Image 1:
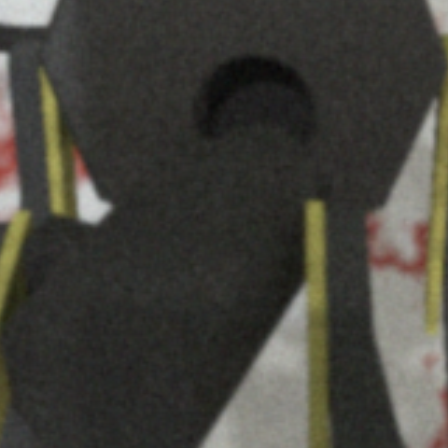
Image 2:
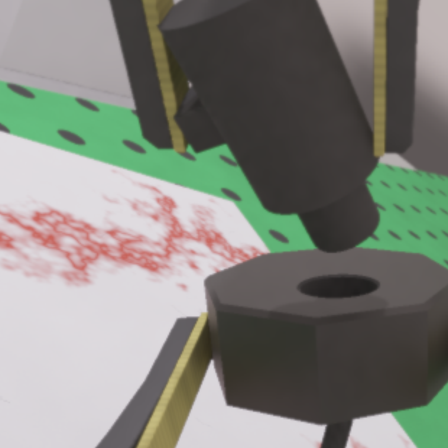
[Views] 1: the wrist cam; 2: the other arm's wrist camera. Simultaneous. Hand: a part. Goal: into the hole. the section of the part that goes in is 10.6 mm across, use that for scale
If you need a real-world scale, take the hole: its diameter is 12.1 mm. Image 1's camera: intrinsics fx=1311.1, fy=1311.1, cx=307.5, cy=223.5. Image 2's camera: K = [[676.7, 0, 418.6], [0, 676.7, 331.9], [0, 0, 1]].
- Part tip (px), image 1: [268, 169]
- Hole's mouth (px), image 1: [254, 116]
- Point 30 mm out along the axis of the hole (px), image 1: [227, 172]
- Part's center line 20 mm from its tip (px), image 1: [177, 290]
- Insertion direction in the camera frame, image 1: [0.03, -0.23, 0.97]
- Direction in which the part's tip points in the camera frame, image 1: [0.36, -0.54, 0.76]
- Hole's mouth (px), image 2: [338, 285]
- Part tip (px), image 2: [347, 230]
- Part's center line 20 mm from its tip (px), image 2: [284, 105]
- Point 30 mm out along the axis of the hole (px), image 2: [329, 78]
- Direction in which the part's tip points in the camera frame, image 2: [0.32, 0.69, 0.65]
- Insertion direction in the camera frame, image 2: [0.00, 0.93, 0.36]
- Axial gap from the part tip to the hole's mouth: 9.5 mm
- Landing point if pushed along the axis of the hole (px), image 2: [349, 292]
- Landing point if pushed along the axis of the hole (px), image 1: [274, 152]

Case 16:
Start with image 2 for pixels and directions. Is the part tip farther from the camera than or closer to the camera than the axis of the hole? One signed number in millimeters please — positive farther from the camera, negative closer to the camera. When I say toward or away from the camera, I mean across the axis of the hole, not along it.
-3.9

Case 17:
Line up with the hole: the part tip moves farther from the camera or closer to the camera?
Farther

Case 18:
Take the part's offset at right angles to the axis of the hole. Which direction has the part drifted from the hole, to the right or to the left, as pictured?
It has drifted to the right.

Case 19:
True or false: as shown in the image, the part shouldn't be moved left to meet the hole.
False

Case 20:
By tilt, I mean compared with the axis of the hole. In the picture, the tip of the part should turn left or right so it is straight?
left

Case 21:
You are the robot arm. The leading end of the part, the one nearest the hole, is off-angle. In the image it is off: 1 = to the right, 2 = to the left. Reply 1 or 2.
1

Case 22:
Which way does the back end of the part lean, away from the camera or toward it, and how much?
Toward the camera, 20 degrees.

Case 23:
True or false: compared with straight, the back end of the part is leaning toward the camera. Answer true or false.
true
